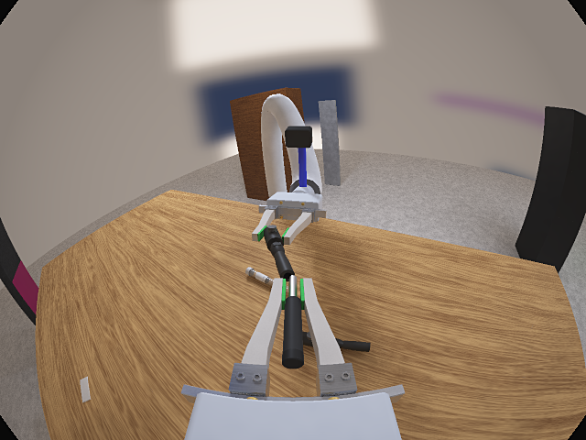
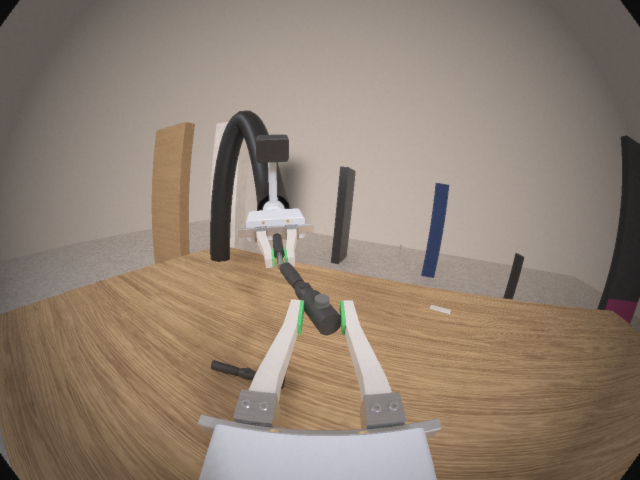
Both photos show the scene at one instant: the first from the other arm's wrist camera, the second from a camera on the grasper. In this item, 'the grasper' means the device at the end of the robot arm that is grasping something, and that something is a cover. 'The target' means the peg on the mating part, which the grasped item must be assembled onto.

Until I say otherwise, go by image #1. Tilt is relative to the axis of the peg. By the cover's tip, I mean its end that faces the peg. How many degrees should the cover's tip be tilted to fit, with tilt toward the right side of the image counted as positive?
-14°
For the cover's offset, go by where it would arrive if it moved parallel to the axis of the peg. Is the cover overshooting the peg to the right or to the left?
left
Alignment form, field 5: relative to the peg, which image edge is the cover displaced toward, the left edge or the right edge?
Left edge
